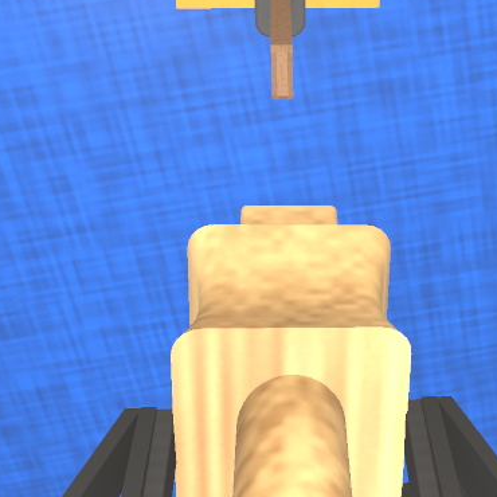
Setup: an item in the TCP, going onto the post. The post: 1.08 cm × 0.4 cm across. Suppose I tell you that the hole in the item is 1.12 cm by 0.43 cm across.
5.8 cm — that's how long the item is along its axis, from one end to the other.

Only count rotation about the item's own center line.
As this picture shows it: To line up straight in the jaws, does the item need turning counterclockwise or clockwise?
Counterclockwise
